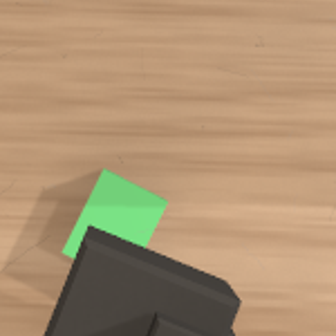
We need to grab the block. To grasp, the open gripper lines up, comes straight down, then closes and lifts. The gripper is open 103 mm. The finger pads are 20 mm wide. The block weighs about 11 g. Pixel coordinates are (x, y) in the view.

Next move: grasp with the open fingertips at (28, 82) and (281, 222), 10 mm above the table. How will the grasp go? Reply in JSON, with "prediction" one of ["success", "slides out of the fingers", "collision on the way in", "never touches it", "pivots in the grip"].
{"prediction": "never touches it"}
